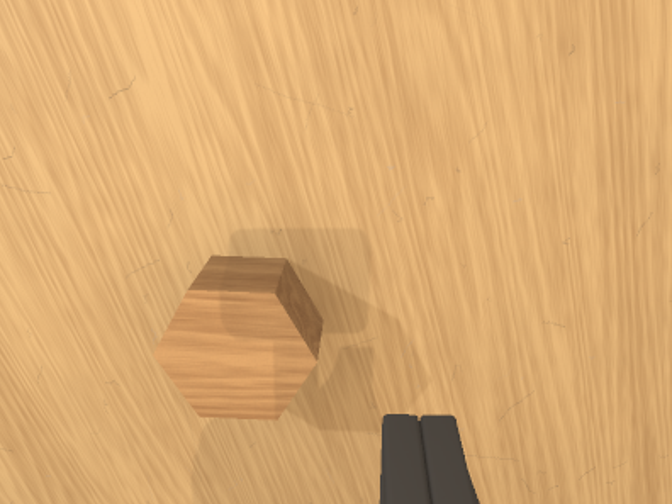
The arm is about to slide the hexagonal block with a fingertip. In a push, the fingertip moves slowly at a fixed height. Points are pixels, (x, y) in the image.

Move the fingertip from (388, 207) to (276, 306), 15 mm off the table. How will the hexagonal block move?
It slides along with almost no turn.
